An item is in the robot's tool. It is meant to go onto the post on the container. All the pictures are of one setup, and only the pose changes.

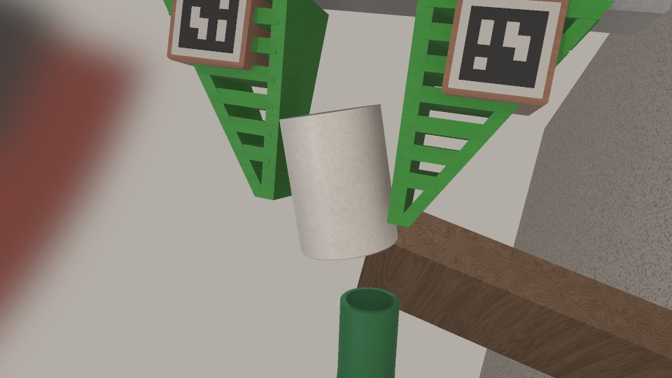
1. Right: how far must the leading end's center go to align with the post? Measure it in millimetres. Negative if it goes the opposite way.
5.3

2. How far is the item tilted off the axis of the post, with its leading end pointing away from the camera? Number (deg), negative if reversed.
-3

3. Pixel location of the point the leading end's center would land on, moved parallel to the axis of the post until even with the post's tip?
(345, 329)

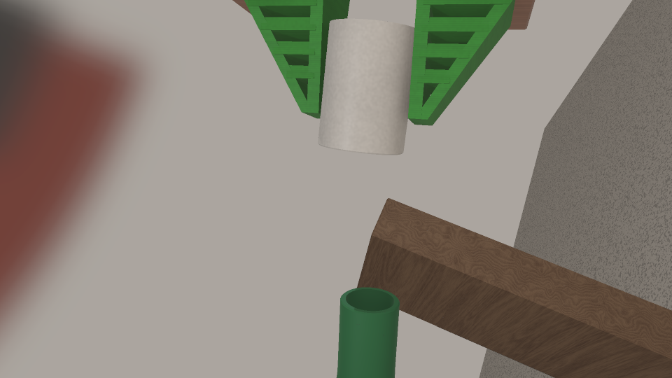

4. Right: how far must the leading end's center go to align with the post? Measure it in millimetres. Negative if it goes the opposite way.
4.1

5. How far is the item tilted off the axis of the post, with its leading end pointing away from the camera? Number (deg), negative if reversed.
-3

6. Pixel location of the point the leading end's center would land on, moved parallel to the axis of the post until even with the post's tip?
(353, 293)
